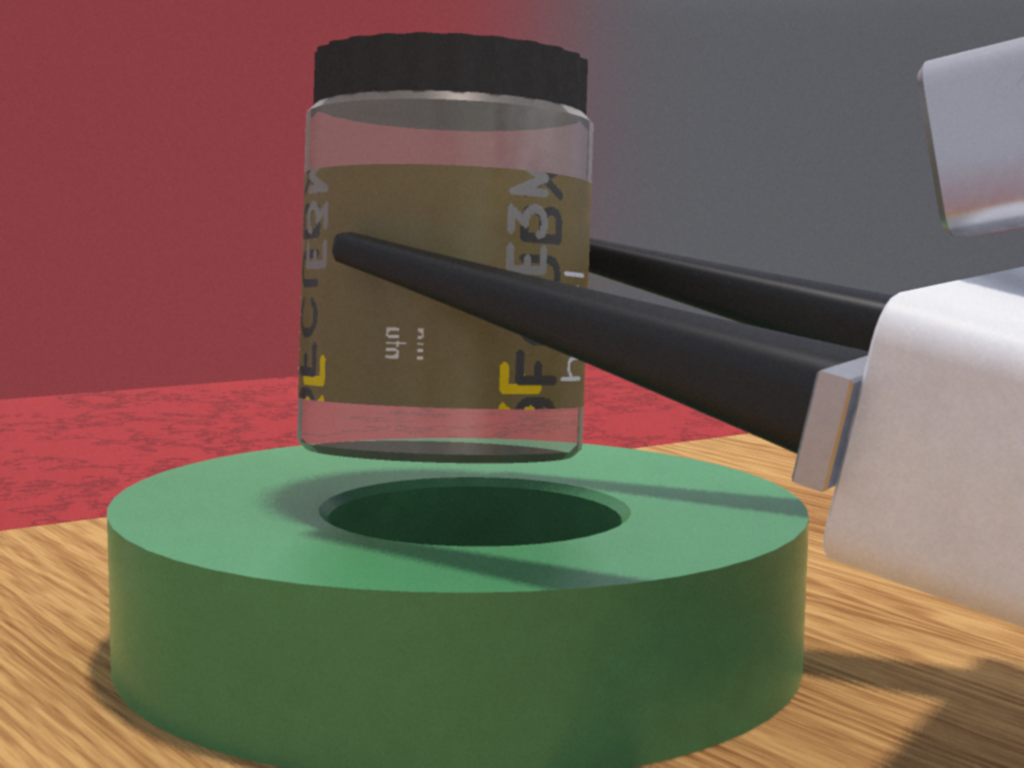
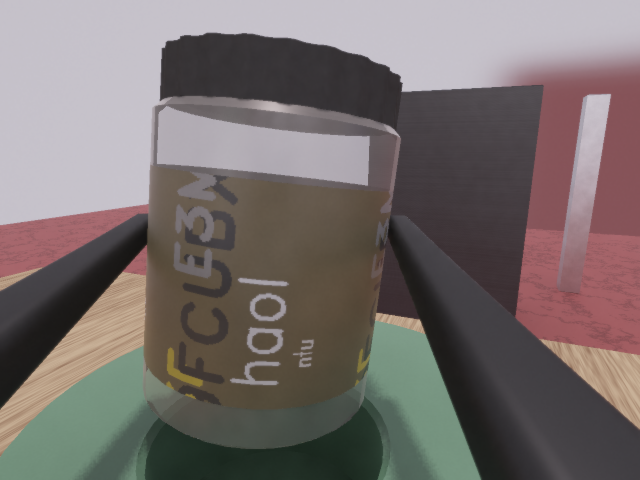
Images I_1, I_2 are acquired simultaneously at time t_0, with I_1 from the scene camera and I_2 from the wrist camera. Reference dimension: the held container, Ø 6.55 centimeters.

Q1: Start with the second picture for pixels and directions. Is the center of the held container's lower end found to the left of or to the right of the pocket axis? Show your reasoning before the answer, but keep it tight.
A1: Lower end at (258, 378), pocket at (268, 432)
Gap along the axis ≈ 13.2 mm
Pushed straight in, it lands at (259, 416)
Its miss has a component of 8.5 px to the left
Scale that way ≈ 3.3 px/mm
Offset = 8.5 / 3.3 = 2.6 mm
Answer: left

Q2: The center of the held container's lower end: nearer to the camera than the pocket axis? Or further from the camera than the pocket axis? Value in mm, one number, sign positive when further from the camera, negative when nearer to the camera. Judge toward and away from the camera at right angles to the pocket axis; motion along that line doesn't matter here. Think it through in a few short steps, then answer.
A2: The second picture: lower end at (258, 378), pocket at (268, 432)
The first picture: lower end at (439, 451), pocket at (475, 508)
Let g be the gap along the axis, d the offset away from the second picture's camera, and s the offset to the right in the second picture
s ≈ -2.6 mm
In the second picture it looks 15.2 mm out along the axis: 0.79 g + 0.62 d + 0.01 s = 15.2
In the first picture it looks -8.2 mm across the axis (right is positive): -0.92 d + 0.4 s = -8.2
Solving: g = 13.2 mm, d = 7.8 mm
Answer: 7.8

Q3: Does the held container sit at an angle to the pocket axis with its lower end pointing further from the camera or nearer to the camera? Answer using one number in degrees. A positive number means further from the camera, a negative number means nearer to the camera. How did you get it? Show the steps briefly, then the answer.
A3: If it were straight, the held container would be seen about 59° from end-on
It's seen about 60° from end-on
Its rear end leans 60 - 59 = 1° further from the camera, so its lower end points nearer to the camera
Answer: -1

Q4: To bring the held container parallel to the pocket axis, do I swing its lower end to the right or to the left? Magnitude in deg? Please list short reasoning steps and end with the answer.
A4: Lower end at (258, 378)
50 mm back along its center line: (272, 219)
If it were straight, that would be at (254, 219)
The difference has a component of 18.8 px to the right
At about 3.55 px/mm, that's 18.8 / 3.55 = 5.3 mm
Its rear end leans asin(5.3 / 50) = 6° that way, so its lower end points to the left
Answer: right, 6 deg
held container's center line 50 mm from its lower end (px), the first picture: (446, 233)
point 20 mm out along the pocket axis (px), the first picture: (475, 422)
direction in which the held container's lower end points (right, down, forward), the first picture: [-0.03, 1.00, 0.03]
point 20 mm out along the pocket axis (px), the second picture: (267, 372)
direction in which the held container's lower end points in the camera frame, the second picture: [-0.11, 0.98, 0.18]
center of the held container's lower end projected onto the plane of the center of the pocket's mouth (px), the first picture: (439, 507)
